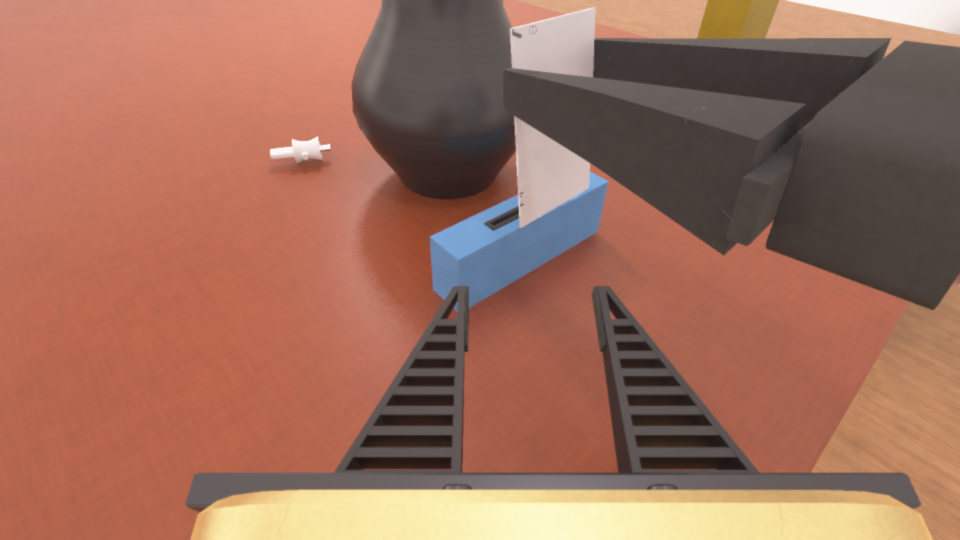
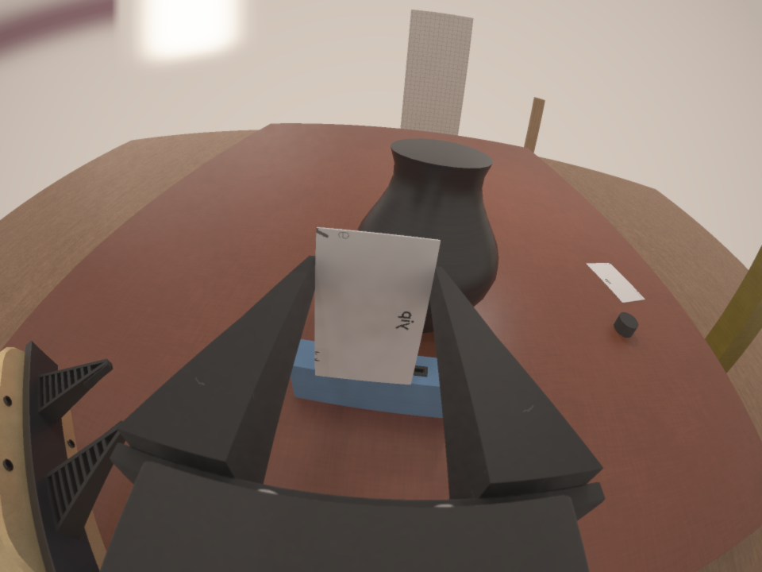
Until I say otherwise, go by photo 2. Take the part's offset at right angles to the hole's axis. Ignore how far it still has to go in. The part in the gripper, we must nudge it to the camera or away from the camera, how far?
Away from the camera, 25.4 mm.

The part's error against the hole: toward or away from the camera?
Toward

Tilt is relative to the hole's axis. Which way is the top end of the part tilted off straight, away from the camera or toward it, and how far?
Away from the camera, 10 degrees

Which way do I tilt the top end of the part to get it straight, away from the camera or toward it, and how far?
Toward the camera, 10 degrees

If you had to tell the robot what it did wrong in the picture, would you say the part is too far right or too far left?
I'd say it's too far left.

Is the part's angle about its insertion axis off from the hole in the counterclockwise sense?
Yes.

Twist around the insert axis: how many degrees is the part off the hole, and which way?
5°, counterclockwise

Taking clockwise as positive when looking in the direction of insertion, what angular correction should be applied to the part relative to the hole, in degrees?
5°
